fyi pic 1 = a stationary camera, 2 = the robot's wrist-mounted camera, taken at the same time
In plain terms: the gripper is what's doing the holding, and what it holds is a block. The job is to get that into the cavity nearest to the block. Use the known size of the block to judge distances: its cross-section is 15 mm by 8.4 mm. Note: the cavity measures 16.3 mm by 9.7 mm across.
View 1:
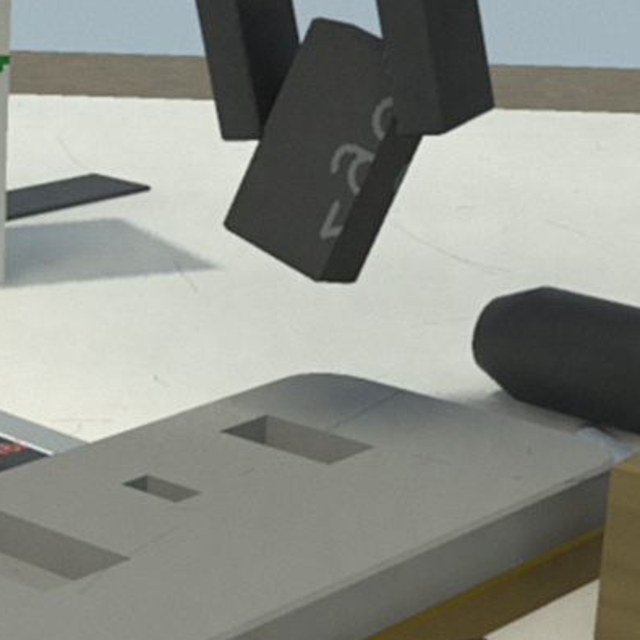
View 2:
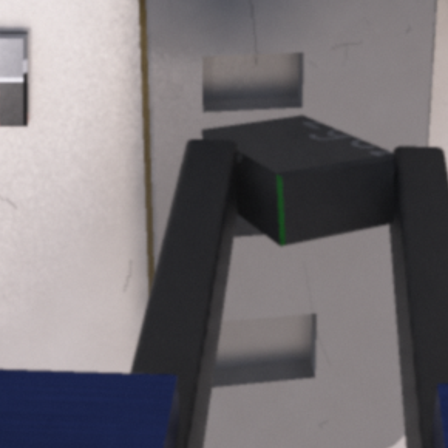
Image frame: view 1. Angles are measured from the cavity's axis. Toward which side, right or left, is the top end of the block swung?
right

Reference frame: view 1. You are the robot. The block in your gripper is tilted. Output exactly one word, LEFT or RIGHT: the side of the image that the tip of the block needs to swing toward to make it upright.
RIGHT

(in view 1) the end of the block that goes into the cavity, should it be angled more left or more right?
right

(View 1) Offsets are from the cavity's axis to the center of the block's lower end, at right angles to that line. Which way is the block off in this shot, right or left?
It's off to the left.

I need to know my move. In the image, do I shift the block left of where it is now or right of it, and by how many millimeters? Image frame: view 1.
Right of it, 3 mm
